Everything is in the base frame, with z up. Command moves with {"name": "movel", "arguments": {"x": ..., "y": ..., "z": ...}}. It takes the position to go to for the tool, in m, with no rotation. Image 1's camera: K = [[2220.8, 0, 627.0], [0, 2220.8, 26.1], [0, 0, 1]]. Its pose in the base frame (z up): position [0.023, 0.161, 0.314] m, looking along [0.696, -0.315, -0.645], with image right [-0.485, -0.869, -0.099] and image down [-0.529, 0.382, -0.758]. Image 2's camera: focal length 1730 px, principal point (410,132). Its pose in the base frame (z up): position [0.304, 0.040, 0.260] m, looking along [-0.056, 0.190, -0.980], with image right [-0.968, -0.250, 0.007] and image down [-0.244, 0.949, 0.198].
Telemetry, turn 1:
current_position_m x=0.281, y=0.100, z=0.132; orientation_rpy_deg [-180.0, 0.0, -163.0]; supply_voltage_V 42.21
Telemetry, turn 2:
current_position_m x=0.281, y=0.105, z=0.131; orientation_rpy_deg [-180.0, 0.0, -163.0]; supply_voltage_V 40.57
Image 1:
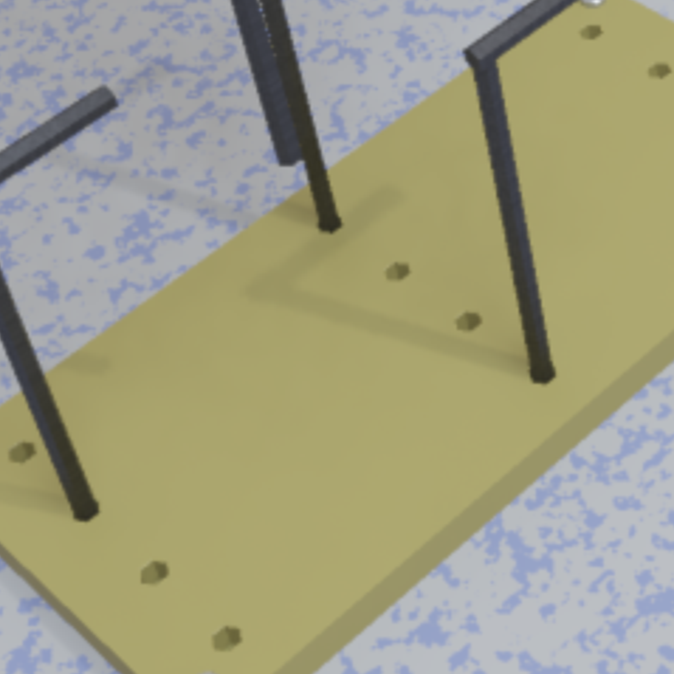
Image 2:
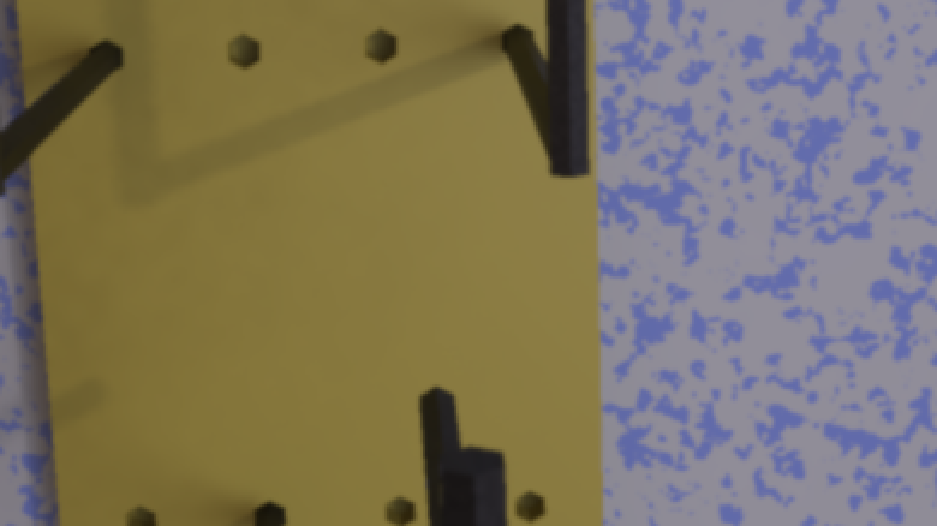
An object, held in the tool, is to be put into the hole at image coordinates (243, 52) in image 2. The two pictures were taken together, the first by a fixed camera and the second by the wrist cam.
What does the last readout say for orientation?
[-180.0, 0.0, -163.0]
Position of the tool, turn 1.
x=0.281, y=0.100, z=0.132
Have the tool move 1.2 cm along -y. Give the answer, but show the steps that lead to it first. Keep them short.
Now at x=0.281, y=0.105, z=0.131
Move by x=0.000, y=-0.012, z=0.000
x: 0.281 + 0.000 = 0.281
y: 0.105 - 0.012 = 0.093
z: 0.131 + 0.000 = 0.131
=> {"name": "movel", "arguments": {"x": 0.281, "y": 0.093, "z": 0.131}}
